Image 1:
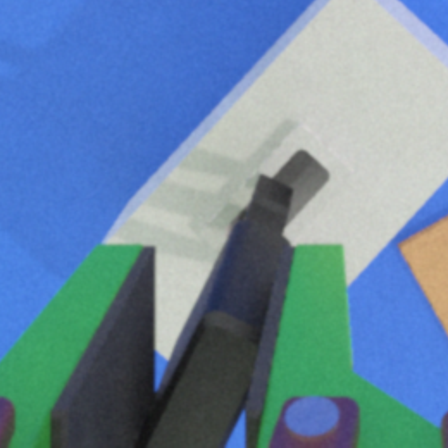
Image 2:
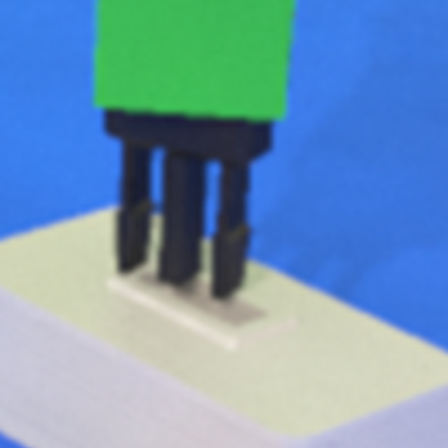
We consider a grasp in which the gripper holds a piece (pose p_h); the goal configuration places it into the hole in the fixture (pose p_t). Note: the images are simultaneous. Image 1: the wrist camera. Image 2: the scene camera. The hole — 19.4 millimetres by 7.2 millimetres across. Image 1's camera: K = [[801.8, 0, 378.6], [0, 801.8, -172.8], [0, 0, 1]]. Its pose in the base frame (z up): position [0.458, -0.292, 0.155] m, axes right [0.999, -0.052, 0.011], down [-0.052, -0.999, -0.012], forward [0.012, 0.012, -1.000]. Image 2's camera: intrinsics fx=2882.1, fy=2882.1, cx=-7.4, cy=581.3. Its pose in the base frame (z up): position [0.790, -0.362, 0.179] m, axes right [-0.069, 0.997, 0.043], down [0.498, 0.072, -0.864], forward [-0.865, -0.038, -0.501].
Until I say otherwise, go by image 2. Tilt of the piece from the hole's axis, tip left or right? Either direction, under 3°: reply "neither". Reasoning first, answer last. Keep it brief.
Tip at [179, 279]
20 mm back along its center line: [186, 137]
If it were straight, that would be at [191, 138]
The difference has a component of 4.4 px left
At about 7.71 px/mm, that's 4.4 / 7.71 = 0.6 mm
Its rear end leans asin(0.6 / 20) = 2° that way, so its tip points right
Answer: neither
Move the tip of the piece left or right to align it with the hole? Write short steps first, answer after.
Tip at [179, 279], hole at [202, 295]
Gap along the axis ≈ 0.4 mm
Pushed straight in, it lands at [179, 282]
Its miss has a component of 24.1 px left
Scale that way ≈ 7.55 px/mm
Offset = 24.1 / 7.55 = 3.2 mm
Answer: Right
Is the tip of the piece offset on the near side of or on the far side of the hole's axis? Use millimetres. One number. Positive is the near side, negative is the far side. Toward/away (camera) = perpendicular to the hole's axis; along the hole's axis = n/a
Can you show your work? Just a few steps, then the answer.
Image 2: tip at [179, 279], hole at [202, 295]
Image 1: tip at [255, 225], hole at [277, 204]
Let g be the gap along the axis, d the offset away from image 2's camera, and s the offset to the right in image 2
s ≈ -3.2 mm
In image 2 it looks 1.8 mm out along the axis: 0.91 g + 0.41 d = 1.8
In image 1 it looks -2.6 mm across the axis (right is positive): -0.96 d - 0.27 s = -2.6
Solving: g = 0.4 mm, d = 3.6 mm
Answer: -3.6
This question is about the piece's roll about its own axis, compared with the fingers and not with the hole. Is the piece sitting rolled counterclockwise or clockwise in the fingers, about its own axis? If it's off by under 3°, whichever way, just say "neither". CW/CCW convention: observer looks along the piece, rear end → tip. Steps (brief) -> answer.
Across its tip, its midline runs from [126, 265] to [233, 294]
Square in the fingers, that would run from [118, 276] to [241, 283]
So it's rolled about 26° clockwise
Answer: Clockwise
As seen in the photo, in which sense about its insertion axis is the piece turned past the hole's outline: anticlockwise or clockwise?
anticlockwise
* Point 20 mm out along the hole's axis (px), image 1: [260, 270]
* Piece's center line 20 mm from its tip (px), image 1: [232, 299]
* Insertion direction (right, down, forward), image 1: [-0.01, 0.01, 1.00]
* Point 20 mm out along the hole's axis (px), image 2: [214, 153]
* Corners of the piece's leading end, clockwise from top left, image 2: [114, 273], [138, 258], [244, 286], [222, 301]
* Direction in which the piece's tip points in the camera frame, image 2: [-0.02, 0.87, 0.49]
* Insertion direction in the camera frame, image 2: [-0.04, 0.86, 0.50]
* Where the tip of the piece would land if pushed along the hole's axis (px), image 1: [255, 224]
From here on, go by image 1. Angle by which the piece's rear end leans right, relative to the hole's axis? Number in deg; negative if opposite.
0
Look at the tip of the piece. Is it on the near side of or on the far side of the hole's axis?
Far side
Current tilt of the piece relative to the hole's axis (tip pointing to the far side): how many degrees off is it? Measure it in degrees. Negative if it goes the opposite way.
-2
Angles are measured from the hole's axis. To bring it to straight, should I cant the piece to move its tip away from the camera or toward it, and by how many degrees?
Tip away from the camera, 2°
